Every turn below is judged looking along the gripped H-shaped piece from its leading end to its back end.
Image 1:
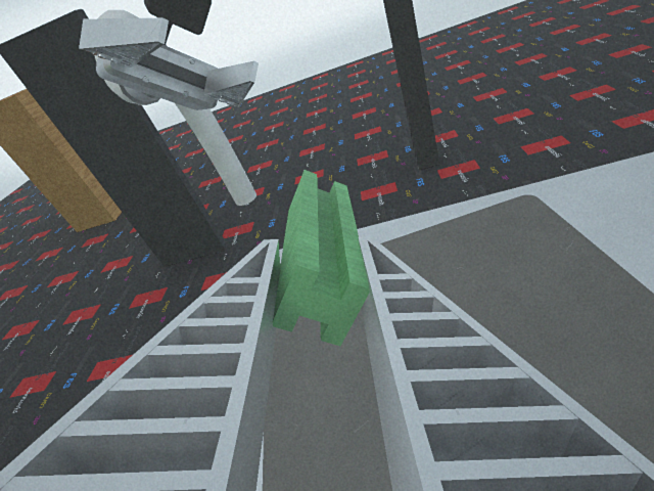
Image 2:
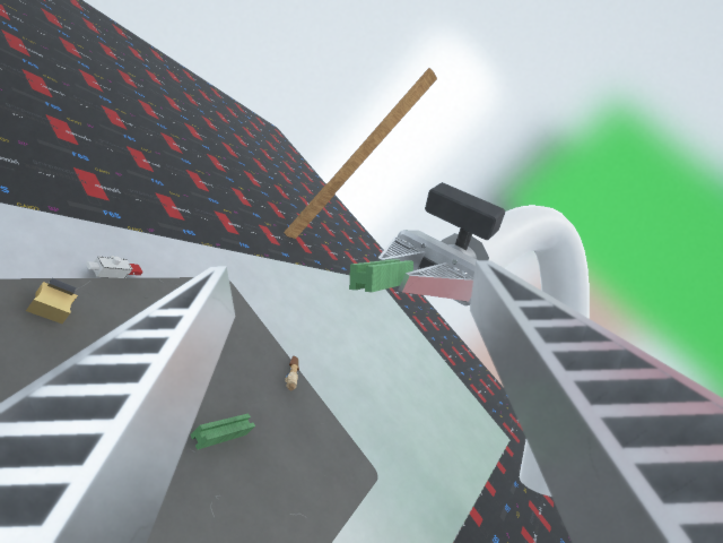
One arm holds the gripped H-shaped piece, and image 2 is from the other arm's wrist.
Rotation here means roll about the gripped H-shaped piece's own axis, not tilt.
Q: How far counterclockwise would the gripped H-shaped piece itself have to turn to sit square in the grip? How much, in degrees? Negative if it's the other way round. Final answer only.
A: -23

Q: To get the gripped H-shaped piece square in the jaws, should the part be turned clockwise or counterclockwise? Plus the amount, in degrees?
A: Clockwise, 23 deg
